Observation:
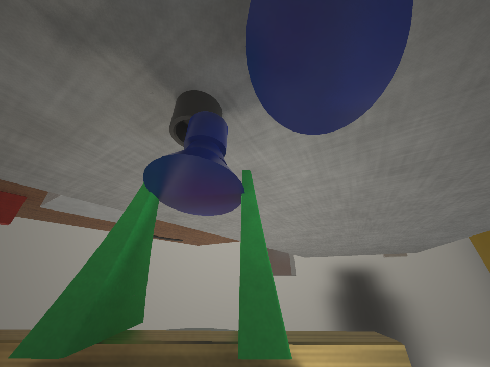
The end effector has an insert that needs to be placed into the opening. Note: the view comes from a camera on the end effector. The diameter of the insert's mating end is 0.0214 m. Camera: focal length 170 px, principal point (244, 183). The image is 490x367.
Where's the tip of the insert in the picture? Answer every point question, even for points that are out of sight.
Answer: (209, 126)
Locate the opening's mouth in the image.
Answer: (195, 136)
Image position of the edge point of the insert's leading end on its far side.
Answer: (206, 138)
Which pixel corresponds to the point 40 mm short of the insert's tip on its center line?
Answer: (199, 189)
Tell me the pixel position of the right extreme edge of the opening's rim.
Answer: (214, 140)
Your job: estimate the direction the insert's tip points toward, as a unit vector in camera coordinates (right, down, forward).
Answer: [0.01, -0.87, 0.49]
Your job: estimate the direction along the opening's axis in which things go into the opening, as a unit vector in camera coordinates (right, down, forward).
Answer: [-0.01, -0.89, 0.46]
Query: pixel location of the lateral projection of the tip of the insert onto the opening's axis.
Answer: (195, 137)
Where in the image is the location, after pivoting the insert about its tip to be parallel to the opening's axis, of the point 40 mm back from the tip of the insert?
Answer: (200, 190)
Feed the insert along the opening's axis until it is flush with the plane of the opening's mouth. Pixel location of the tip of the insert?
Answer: (209, 125)
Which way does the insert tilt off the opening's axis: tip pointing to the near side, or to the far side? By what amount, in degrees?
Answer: far side, 1.3 deg
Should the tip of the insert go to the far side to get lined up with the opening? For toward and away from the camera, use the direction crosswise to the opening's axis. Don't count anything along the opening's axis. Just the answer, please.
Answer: yes
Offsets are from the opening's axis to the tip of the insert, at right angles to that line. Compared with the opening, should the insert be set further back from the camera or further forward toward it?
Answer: Further back
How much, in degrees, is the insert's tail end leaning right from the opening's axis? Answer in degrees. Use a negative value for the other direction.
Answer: -1.3
